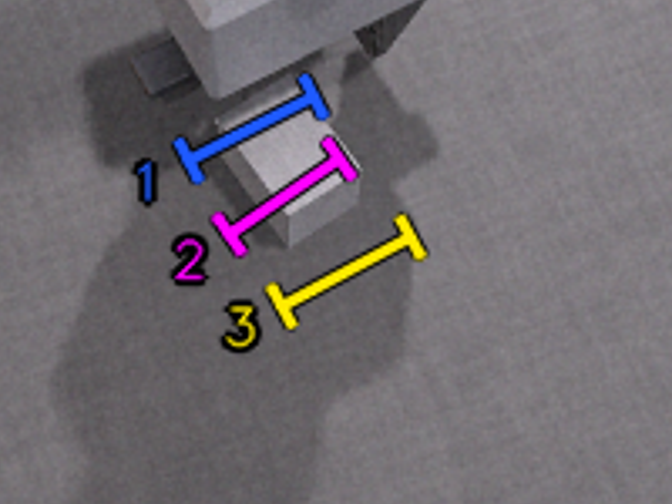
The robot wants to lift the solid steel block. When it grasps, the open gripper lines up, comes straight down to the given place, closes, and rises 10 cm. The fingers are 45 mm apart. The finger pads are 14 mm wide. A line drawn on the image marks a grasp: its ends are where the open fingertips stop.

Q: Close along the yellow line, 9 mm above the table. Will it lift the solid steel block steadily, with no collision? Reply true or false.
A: false
